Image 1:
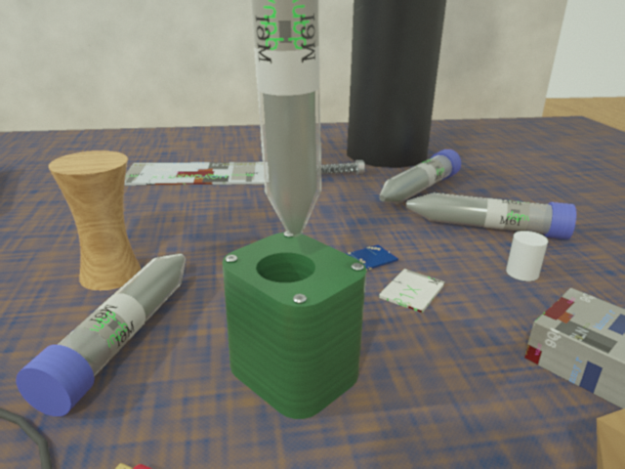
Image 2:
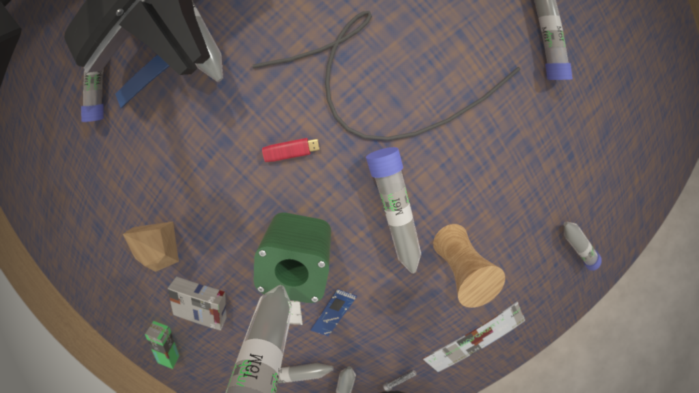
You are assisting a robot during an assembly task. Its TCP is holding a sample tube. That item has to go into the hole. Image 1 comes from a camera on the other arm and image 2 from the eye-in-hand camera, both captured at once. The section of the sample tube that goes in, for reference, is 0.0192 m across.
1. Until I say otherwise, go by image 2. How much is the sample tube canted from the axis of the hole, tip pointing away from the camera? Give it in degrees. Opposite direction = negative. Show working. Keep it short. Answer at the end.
Tip at [280, 288]
50 mm back along its center line: [262, 349]
If it were straight, that would be at [263, 353]
The difference has a component of 3.5 px nearer to the camera
At about 1.14 px/mm, that's 3.5 / 1.14 = 3.1 mm
Its back end leans asin(3.1 / 50) = 4° that way, so its tip points further from the camera
Answer: +4
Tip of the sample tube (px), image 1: [295, 233]
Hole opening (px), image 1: [285, 266]
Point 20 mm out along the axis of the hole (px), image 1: [285, 219]
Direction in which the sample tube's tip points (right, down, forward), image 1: [0.02, 0.87, 0.50]
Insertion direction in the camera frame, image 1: [-0.02, 0.89, 0.45]
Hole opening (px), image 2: [291, 273]
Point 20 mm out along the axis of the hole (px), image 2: [286, 293]
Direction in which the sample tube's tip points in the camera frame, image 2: [-0.03, -0.30, 0.95]
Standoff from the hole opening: 15.4 mm
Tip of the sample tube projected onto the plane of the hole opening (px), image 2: [285, 273]
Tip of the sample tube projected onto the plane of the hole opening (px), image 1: [295, 270]

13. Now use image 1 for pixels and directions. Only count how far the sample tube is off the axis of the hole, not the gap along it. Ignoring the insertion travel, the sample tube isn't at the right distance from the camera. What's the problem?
It's too close to the camera.

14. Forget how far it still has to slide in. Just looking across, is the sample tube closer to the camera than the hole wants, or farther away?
closer
